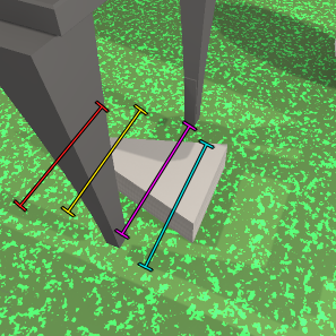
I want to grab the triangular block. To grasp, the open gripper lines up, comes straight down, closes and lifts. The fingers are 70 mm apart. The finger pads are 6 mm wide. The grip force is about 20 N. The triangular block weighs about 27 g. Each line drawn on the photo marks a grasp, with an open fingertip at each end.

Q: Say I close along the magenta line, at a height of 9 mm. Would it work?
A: Yes.
